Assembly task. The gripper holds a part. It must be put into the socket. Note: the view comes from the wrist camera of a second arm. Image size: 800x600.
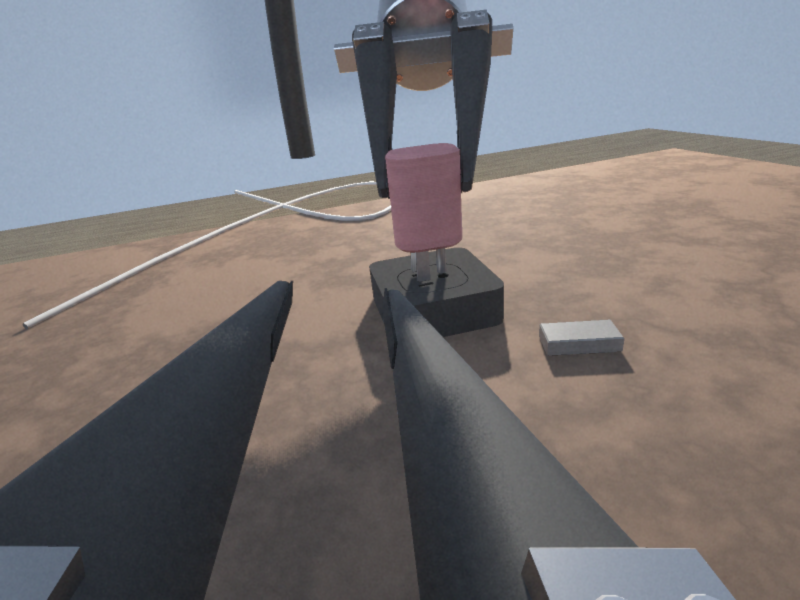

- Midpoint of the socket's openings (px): (432, 277)
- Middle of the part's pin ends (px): (430, 274)
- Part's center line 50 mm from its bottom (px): (423, 175)
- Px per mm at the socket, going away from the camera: 0.8
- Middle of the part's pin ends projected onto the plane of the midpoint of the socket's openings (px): (431, 277)
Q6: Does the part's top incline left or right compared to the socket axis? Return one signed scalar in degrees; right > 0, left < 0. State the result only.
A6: 0
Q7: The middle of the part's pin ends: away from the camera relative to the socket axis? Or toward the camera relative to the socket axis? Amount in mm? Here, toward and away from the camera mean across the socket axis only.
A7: Away, 0.2 mm
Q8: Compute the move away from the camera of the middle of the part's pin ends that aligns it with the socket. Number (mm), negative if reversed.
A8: -0.2
